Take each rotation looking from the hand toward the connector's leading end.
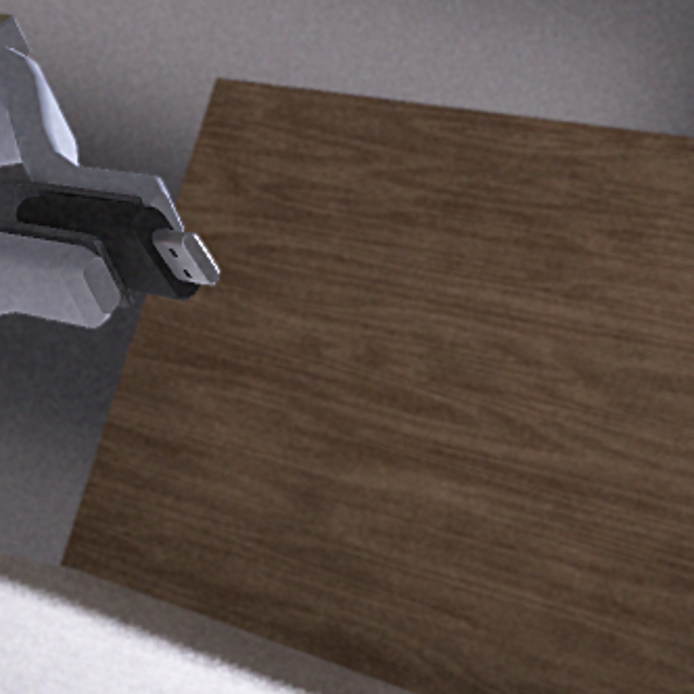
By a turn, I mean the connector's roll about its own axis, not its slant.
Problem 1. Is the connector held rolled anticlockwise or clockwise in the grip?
clockwise
